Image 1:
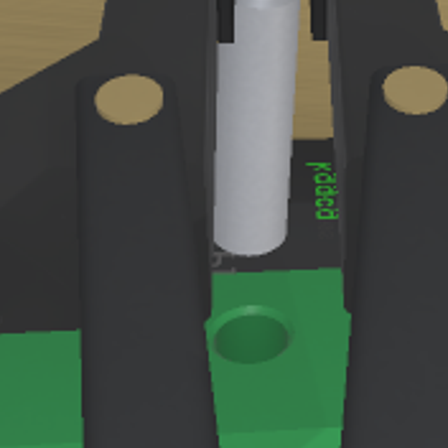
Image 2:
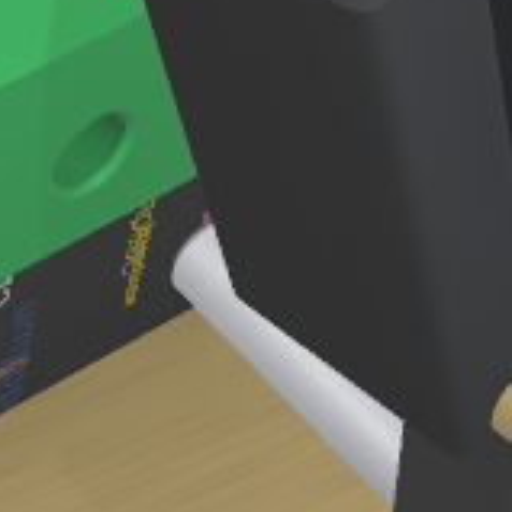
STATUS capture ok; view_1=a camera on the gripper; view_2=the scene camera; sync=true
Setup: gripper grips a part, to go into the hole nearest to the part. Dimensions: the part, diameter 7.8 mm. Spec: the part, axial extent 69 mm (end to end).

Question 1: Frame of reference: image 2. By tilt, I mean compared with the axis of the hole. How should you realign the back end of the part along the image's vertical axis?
Tilt it up
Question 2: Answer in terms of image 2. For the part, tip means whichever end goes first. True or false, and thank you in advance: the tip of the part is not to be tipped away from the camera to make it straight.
True
